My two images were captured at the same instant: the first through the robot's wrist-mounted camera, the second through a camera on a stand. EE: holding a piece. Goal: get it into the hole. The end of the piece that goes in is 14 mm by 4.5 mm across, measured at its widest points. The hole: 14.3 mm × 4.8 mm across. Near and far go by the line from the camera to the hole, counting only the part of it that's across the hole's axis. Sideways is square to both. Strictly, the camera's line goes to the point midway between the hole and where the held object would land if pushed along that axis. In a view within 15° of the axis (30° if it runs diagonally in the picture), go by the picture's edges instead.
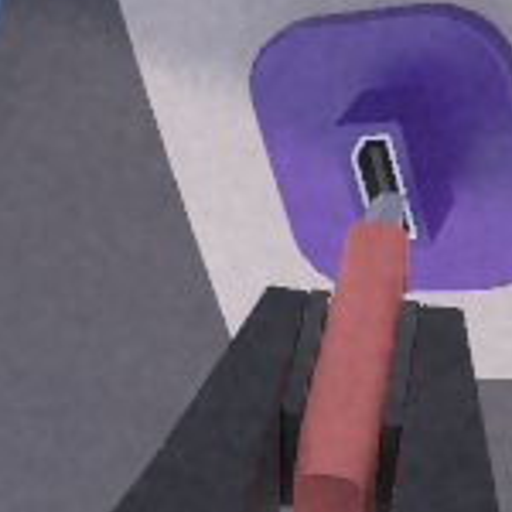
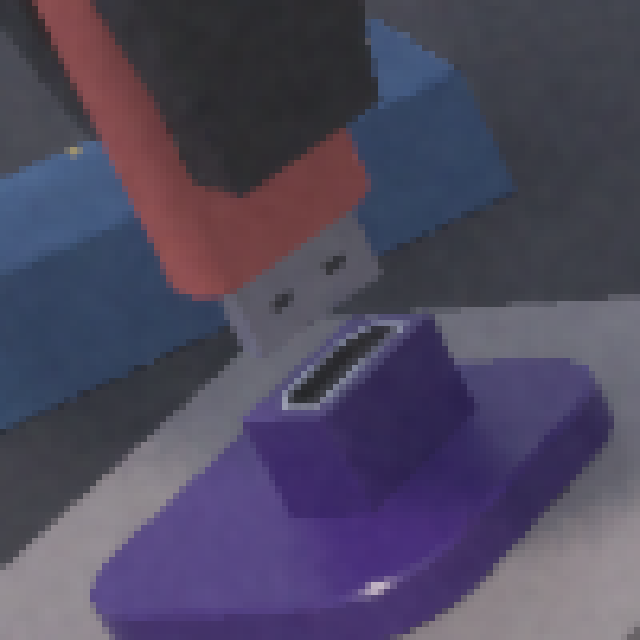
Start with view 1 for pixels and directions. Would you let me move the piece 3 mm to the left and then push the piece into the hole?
No. Swing the piece's rear end 12.8 degrees to the left, pivoting on its tip. Turn it 18.8 degrees anticlockwise, as seen from its rear end. Then make that move, and guide it straight in.
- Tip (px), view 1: [384, 235]
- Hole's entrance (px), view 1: [382, 188]
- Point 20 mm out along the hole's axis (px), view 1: [326, 272]
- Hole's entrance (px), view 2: [337, 366]
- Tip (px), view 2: [307, 310]
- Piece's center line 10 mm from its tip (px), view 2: [269, 227]
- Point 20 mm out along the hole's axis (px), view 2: [245, 185]
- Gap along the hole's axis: 8 mm
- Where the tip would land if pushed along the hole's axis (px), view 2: [342, 379]
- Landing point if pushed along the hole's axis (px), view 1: [403, 204]
